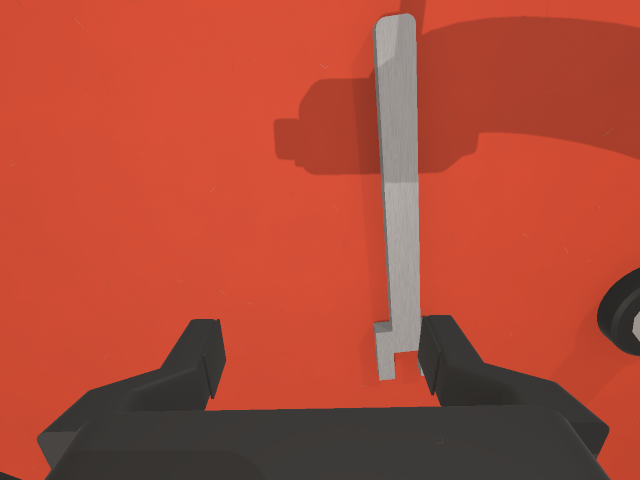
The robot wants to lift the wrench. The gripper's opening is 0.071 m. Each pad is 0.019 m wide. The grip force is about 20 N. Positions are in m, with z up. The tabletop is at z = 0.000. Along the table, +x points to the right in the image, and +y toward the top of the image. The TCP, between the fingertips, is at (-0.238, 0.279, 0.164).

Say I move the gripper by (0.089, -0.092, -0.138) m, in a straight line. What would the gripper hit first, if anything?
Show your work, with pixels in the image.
Path of the gripper's tip: (321, 338) to (427, 314)
Height above the table: 0.164 m to 0.025 m
Nothing is in the way.
Answer: Nothing

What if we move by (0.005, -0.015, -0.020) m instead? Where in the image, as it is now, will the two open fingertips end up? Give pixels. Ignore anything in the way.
(251, 337) and (416, 334)

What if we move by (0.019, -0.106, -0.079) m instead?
(296, 384) and (399, 383)
